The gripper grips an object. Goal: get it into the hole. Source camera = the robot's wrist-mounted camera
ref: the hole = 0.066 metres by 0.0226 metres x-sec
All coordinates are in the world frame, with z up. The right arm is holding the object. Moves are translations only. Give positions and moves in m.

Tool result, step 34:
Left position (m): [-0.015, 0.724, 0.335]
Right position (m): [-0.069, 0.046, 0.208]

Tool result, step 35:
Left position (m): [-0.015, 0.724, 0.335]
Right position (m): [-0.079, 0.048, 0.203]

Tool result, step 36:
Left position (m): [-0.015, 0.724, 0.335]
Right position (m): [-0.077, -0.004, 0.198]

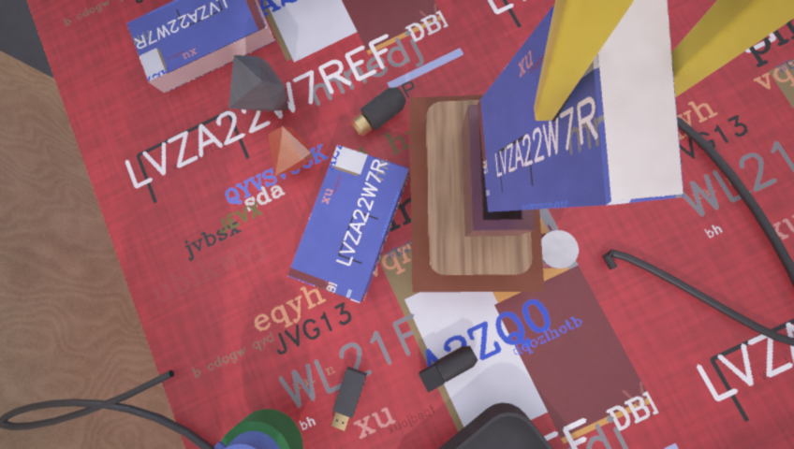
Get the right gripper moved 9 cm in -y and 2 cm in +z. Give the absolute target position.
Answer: [-0.077, -0.094, 0.218]
